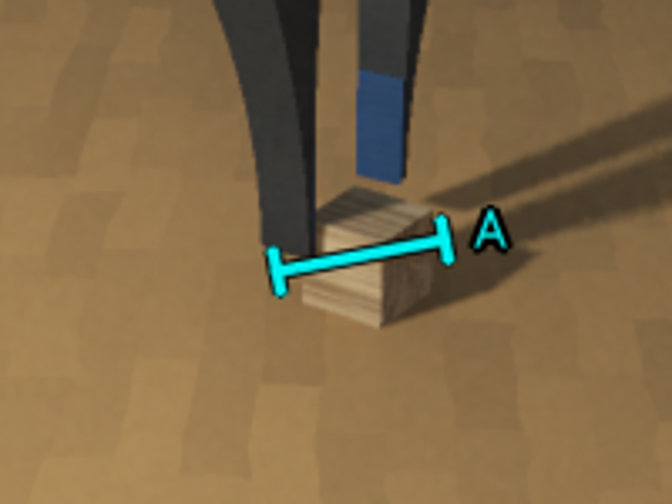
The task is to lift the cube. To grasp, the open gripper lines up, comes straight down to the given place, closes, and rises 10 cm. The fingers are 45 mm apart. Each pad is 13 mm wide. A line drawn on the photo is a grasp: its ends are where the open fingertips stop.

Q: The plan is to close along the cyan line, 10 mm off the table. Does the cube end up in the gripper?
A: Yes
